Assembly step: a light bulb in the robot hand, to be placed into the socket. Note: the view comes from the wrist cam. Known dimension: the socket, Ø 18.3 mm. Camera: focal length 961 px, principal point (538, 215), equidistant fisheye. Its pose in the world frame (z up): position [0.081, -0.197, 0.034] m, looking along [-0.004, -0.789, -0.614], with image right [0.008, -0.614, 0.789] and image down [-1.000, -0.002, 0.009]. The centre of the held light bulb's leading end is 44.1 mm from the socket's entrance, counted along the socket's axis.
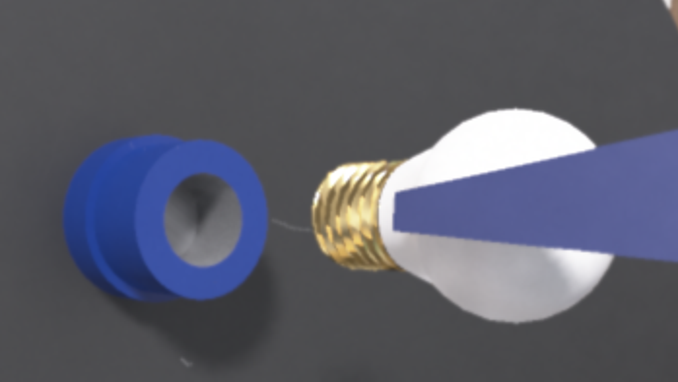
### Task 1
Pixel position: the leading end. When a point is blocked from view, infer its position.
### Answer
(350, 216)
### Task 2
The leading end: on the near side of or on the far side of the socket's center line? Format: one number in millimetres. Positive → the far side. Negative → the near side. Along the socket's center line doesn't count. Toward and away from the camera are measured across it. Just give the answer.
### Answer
0
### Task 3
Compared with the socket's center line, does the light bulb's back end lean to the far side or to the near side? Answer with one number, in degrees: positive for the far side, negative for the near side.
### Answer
-2.5
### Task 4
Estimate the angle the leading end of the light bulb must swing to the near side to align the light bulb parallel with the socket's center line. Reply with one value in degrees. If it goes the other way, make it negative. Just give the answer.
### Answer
+2.5
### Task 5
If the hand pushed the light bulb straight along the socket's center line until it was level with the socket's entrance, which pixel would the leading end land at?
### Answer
(204, 213)
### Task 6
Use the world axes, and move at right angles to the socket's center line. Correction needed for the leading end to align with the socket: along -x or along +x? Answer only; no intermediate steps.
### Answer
-x
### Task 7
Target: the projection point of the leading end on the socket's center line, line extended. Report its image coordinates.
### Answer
(350, 223)
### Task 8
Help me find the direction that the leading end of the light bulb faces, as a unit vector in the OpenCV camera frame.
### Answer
[-0.76, 0.00, 0.65]
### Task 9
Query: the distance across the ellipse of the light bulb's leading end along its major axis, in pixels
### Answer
96
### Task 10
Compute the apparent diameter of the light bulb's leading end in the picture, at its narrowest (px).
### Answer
74
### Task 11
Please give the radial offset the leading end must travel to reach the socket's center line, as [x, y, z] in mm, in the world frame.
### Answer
[-1.1, 0.0, 0.0]
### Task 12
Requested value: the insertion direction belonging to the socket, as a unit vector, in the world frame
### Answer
[0.00, 0.00, -1.00]
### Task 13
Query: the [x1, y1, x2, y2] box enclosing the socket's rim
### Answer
[164, 172, 242, 266]
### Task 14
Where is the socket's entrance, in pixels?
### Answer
(204, 219)
